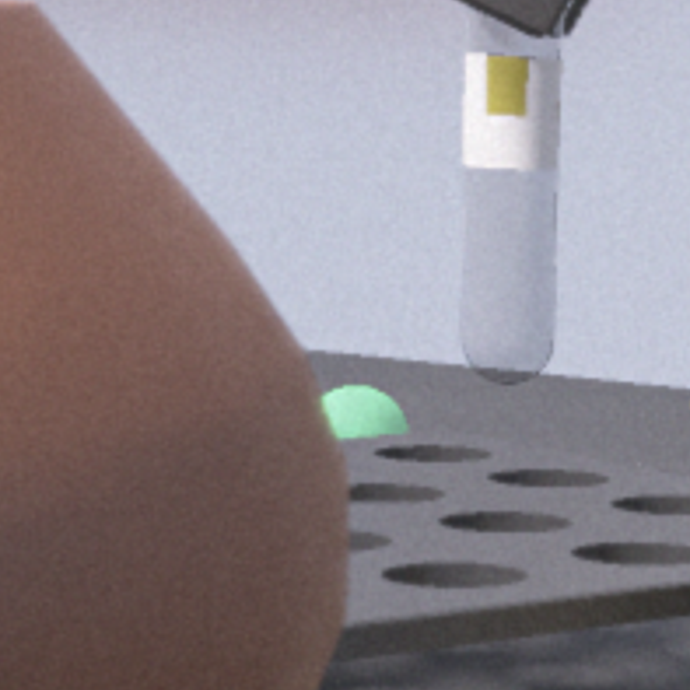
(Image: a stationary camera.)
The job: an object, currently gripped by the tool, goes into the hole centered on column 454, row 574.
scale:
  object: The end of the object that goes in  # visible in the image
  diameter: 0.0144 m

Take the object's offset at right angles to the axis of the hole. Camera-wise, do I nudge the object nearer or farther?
nearer
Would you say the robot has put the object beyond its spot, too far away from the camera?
Yes
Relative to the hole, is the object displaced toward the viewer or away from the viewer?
Away from the viewer
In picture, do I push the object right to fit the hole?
No
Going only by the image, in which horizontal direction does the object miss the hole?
Rightward
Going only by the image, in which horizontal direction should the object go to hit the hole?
Leftward
